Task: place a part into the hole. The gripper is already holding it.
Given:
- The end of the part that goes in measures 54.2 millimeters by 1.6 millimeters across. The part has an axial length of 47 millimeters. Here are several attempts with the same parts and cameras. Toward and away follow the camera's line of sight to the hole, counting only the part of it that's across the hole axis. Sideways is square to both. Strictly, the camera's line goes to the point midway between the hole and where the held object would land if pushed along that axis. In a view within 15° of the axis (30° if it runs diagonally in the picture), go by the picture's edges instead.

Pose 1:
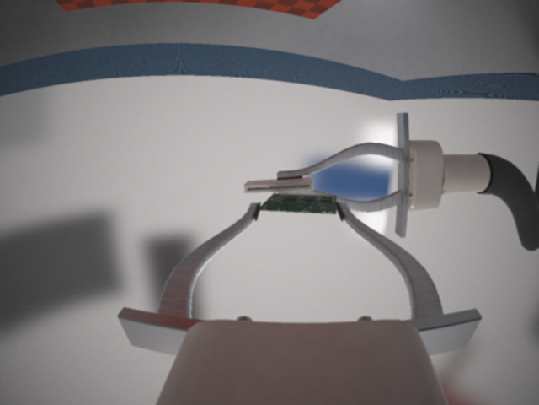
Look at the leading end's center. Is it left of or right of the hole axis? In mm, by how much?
Right, 23 mm
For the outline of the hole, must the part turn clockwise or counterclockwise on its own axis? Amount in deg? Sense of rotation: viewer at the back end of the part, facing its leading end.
Counterclockwise, 3 degrees
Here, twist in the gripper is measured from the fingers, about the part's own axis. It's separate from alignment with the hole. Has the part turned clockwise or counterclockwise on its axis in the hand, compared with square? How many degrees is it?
0 degrees
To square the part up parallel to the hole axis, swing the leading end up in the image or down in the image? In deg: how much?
Down, 1 degree
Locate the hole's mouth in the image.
(278, 187)

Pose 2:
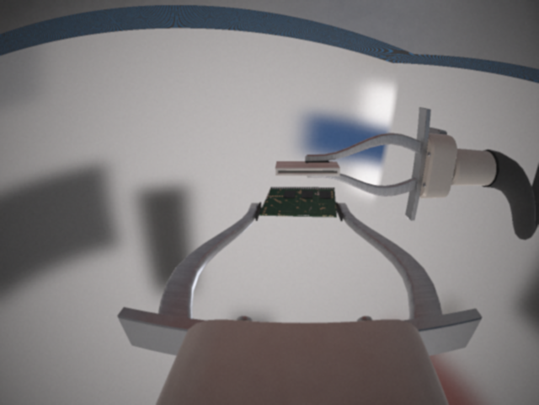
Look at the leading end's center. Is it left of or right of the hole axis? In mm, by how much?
Left, 7 mm
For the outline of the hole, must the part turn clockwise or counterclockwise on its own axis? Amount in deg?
Clockwise, 2 degrees
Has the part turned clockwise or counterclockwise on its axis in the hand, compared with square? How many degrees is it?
Counterclockwise, 2 degrees
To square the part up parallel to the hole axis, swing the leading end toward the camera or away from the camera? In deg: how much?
Away, 2 degrees
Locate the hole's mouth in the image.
(307, 171)

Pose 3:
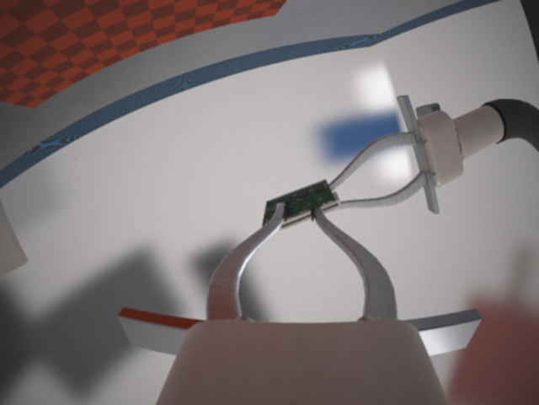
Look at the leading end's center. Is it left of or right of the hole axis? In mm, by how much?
Left, 9 mm
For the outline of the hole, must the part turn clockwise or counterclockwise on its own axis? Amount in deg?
Counterclockwise, 2 degrees
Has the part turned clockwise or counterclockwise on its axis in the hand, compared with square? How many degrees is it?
Counterclockwise, 21 degrees
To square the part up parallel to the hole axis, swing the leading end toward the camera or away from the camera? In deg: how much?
Away, 2 degrees
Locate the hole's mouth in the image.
(309, 215)

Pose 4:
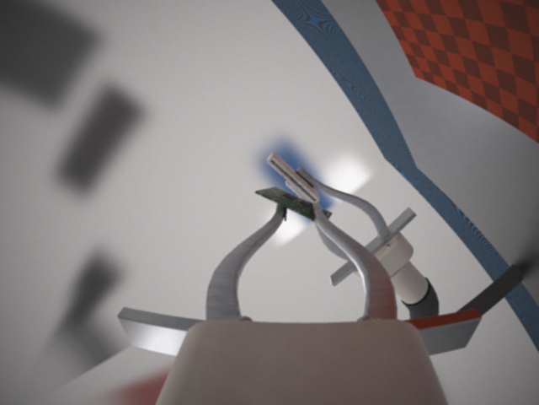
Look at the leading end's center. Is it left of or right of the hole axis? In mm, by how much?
Right, 7 mm
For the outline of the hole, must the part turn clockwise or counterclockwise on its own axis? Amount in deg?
Clockwise, 22 degrees
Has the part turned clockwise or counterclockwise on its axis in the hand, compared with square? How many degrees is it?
Clockwise, 23 degrees
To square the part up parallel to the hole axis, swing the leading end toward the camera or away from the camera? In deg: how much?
Toward, 14 degrees
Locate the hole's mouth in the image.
(293, 180)

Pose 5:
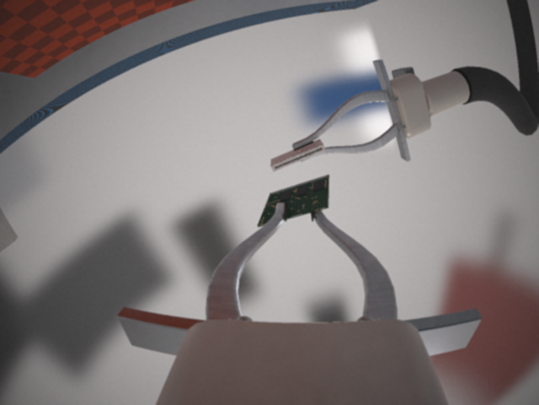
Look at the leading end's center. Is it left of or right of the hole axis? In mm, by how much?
Left, 5 mm
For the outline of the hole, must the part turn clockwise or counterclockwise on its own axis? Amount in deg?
Clockwise, 1 degree
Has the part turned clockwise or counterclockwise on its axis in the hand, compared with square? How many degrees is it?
Counterclockwise, 23 degrees
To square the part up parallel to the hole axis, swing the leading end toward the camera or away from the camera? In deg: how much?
Away, 2 degrees
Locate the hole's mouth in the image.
(298, 158)

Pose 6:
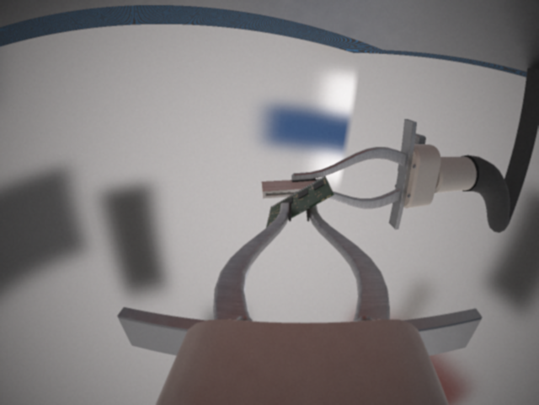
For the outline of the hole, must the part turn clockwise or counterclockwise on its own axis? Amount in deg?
Clockwise, 31 degrees
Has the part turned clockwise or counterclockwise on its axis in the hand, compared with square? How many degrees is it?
Counterclockwise, 31 degrees
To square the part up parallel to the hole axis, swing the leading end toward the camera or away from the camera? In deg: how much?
Toward, 9 degrees
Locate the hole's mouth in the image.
(296, 193)

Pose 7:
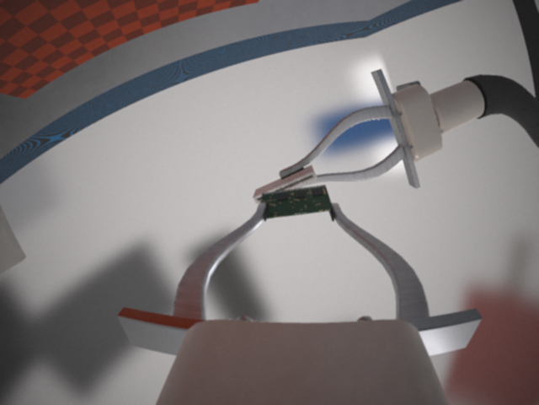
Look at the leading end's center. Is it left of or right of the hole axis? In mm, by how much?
Right, 8 mm
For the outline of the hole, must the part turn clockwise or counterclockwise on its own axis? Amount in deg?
Counterclockwise, 16 degrees
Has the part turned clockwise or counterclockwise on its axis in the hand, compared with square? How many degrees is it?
Counterclockwise, 8 degrees
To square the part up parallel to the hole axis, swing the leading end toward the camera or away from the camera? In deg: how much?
Away, 2 degrees
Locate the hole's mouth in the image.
(284, 188)

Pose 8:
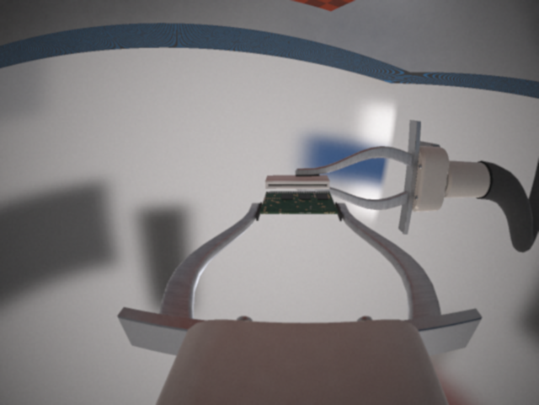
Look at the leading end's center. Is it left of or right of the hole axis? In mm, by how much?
0 mm
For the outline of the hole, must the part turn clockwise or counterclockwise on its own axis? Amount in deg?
0 degrees
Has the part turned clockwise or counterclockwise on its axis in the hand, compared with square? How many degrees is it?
0 degrees
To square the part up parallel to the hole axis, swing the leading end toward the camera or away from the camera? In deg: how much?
0 degrees
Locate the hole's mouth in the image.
(297, 185)
